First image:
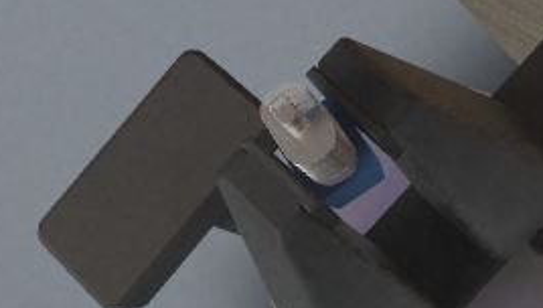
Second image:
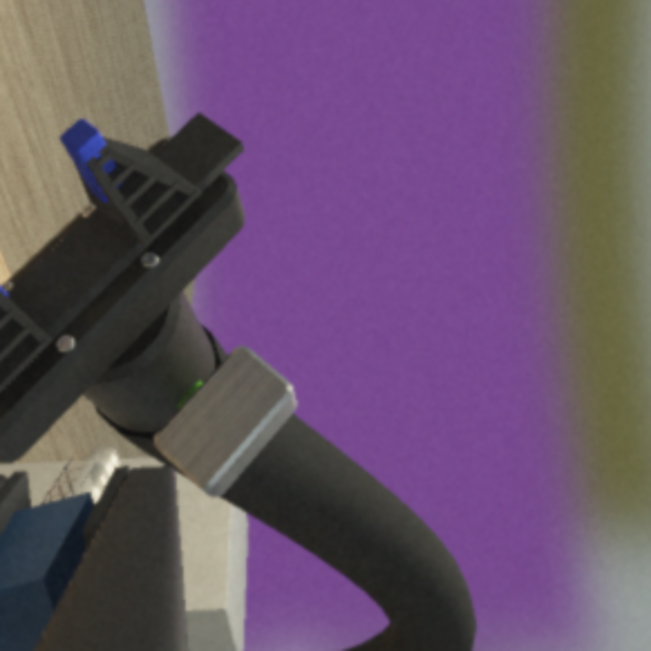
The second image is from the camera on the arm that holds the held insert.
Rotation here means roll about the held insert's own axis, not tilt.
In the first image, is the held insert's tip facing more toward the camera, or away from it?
toward
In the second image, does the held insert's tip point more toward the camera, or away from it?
away
